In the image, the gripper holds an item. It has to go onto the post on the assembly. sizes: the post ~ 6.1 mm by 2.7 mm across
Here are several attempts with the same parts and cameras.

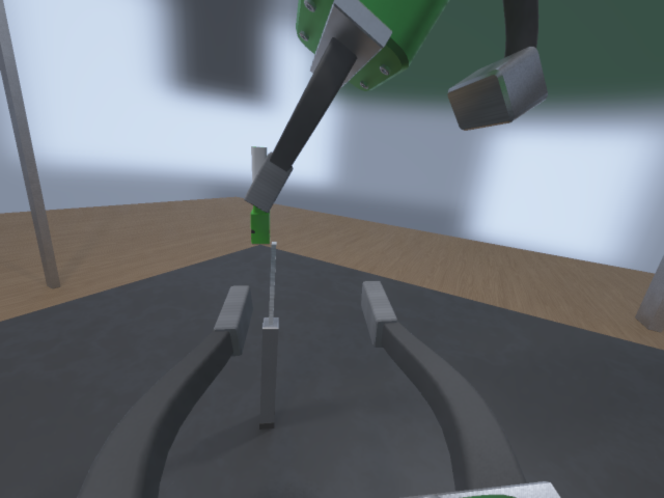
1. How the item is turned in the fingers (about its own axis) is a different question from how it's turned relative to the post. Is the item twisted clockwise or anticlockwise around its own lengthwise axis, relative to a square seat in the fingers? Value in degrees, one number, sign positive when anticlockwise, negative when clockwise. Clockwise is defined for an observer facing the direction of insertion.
0
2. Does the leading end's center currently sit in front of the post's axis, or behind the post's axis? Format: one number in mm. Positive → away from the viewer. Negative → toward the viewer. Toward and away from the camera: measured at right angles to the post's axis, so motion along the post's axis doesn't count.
-8.1
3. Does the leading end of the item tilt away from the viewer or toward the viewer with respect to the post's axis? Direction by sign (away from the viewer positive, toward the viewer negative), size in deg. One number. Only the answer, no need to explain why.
3
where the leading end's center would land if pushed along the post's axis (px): [261, 246]

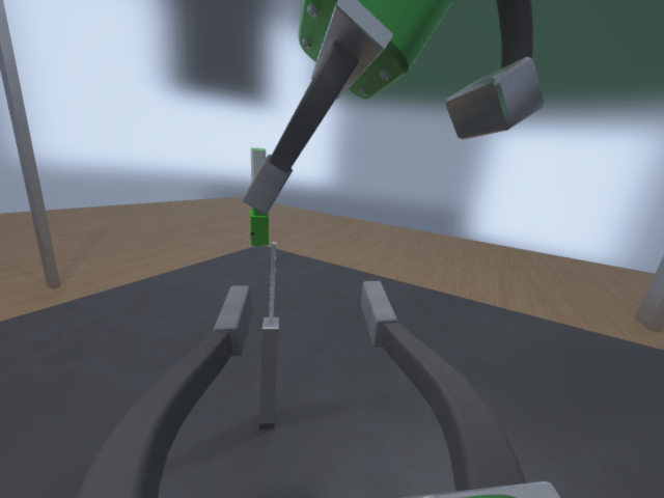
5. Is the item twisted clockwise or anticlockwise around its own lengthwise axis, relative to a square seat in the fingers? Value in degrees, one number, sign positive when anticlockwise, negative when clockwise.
6
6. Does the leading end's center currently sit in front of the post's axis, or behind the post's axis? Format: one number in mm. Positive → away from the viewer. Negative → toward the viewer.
-6.2
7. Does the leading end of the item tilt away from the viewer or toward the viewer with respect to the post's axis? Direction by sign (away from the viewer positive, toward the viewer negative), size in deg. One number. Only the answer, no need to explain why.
8
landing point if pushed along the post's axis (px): [259, 245]

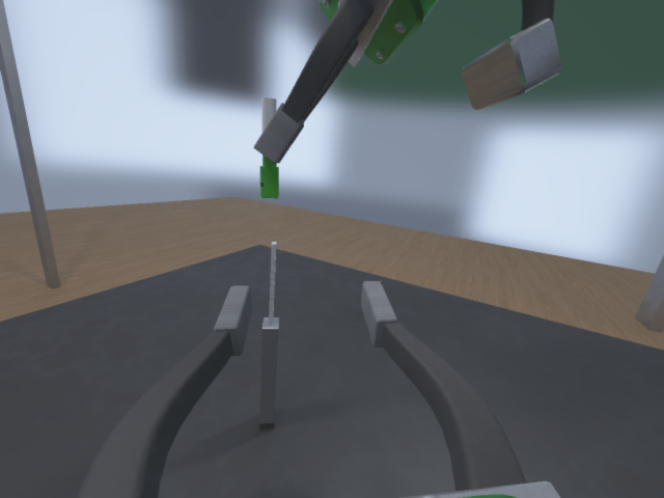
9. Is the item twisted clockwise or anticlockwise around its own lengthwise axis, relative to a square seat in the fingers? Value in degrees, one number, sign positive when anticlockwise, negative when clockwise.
3
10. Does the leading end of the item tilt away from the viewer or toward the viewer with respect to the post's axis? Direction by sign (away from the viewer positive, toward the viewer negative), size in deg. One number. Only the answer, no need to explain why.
0
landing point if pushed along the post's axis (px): [268, 242]

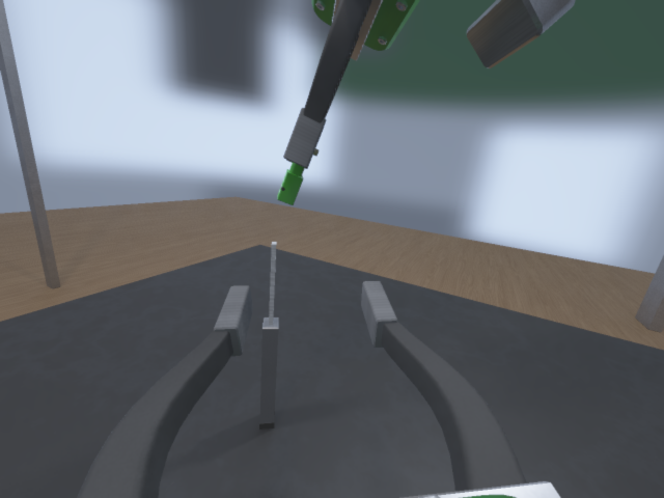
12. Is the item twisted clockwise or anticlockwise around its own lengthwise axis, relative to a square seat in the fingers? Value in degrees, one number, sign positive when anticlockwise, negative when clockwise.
7
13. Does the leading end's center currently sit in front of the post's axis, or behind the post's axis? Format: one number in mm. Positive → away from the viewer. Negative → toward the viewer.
4.2
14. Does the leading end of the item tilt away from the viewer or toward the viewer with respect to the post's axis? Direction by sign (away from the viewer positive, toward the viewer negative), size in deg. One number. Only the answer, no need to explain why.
6
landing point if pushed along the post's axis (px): [283, 241]

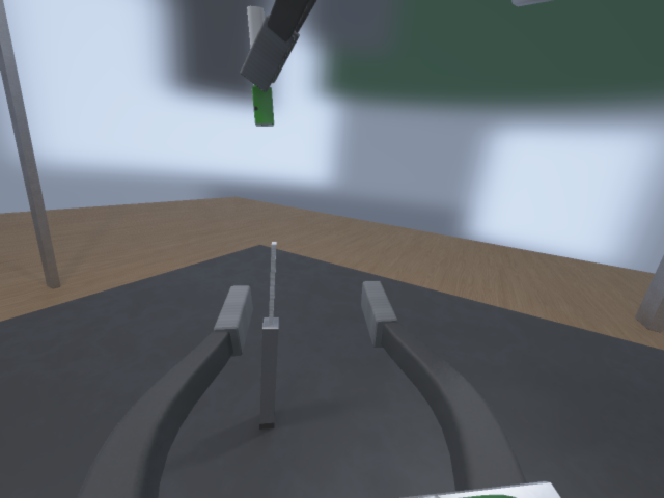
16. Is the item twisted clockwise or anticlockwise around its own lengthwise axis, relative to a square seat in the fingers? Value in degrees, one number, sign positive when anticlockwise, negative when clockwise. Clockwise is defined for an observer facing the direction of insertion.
13
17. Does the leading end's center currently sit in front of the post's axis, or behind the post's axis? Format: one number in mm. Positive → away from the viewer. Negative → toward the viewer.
-0.1
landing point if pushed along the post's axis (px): [261, 242]

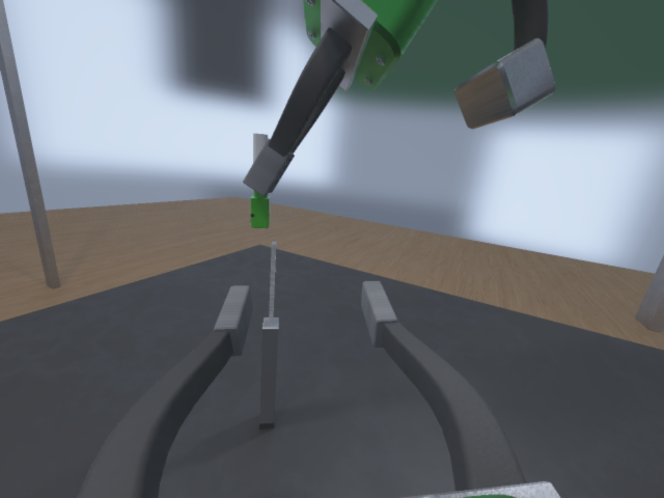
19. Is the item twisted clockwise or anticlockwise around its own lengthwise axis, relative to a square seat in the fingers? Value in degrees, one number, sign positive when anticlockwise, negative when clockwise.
5
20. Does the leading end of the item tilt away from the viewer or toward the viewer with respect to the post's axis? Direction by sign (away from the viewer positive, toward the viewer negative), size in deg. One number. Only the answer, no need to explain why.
0
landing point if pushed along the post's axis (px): [260, 242]

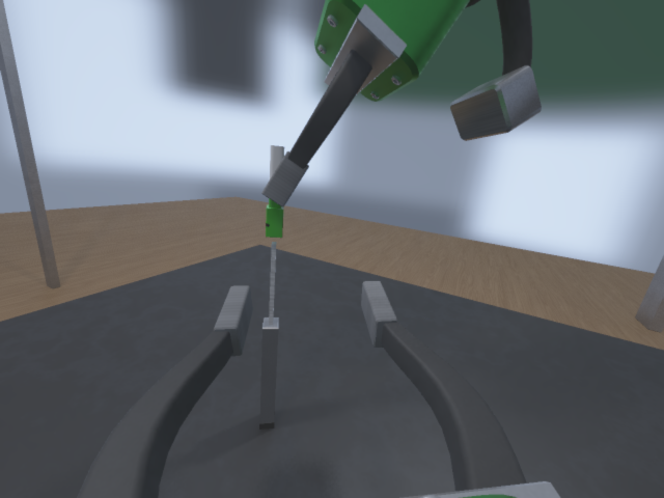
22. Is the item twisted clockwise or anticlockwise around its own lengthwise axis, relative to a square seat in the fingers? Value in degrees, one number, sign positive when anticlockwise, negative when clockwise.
0
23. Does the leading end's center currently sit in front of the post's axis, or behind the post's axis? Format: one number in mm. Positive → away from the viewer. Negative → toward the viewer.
0.0
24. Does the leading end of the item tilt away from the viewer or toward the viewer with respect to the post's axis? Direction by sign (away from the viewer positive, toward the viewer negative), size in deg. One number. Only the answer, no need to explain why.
0
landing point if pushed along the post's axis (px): [274, 242]

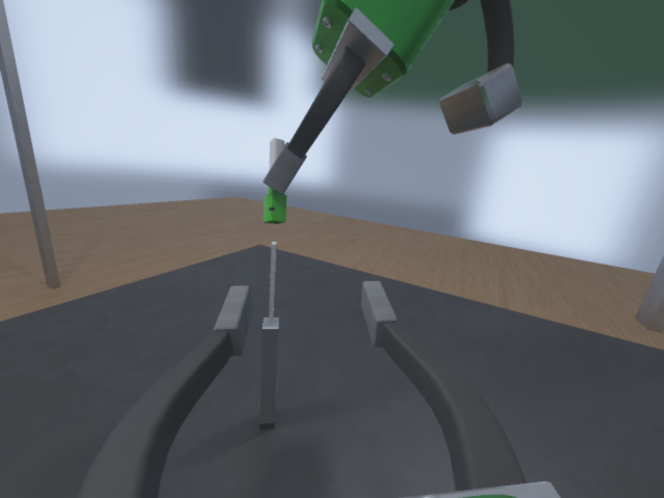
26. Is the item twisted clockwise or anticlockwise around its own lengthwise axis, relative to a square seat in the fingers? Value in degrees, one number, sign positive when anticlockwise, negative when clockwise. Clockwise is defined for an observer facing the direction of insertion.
23
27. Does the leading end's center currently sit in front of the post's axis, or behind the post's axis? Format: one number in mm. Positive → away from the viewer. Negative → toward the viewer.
5.2
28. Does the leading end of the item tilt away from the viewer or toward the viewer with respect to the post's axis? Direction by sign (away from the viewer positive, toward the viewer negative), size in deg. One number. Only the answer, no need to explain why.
-19
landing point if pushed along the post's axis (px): [273, 240]
